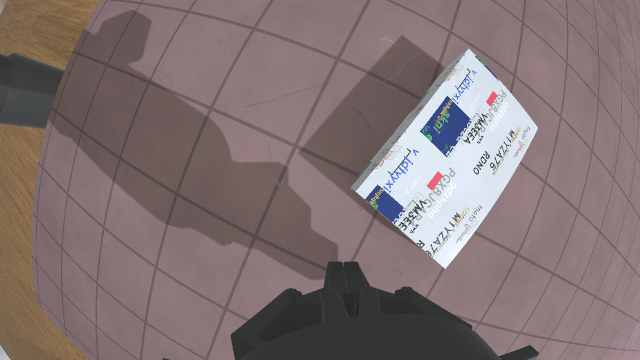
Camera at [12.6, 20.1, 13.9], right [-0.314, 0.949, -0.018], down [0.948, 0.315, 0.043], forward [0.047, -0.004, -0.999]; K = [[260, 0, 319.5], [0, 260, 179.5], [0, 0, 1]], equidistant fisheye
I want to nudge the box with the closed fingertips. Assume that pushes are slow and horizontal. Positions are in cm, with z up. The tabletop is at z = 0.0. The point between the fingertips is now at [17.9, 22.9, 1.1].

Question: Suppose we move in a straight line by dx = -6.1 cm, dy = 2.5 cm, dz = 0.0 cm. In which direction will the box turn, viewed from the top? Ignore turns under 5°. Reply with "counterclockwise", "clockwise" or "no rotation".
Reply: no rotation
